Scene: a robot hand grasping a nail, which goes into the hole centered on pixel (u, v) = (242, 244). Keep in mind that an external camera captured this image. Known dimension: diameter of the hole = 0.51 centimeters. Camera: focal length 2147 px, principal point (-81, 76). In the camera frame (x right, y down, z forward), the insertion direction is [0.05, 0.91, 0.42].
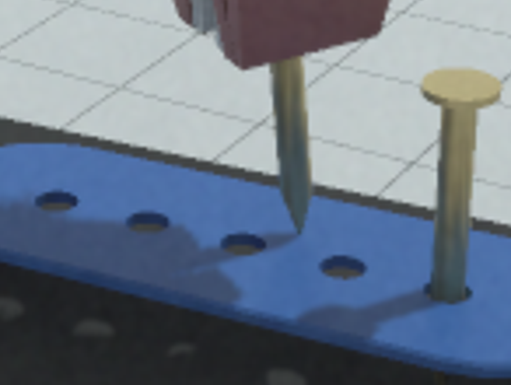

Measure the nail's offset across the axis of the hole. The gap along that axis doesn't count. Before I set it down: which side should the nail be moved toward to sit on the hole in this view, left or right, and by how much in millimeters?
Left, 6.2 millimeters
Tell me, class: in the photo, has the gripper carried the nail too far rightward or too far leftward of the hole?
It has carried it too far rightward.
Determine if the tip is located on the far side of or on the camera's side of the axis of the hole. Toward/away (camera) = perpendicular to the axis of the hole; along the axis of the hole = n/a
Far side
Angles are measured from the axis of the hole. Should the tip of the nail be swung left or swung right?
It should be swung left.
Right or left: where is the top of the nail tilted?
left
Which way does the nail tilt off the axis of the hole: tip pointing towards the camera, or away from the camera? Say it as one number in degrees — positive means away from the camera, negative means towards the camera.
+2
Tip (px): (299, 232)
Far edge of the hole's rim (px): (243, 233)
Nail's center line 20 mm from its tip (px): (287, 73)
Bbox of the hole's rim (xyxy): [219, 233, 265, 255]
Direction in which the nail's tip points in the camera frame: [0.14, 0.89, 0.43]
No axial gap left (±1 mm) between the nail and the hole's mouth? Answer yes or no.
Yes
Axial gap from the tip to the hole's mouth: 0.1 mm
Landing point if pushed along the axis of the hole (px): (299, 233)
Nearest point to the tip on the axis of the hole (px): (242, 243)
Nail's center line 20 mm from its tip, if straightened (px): (305, 70)
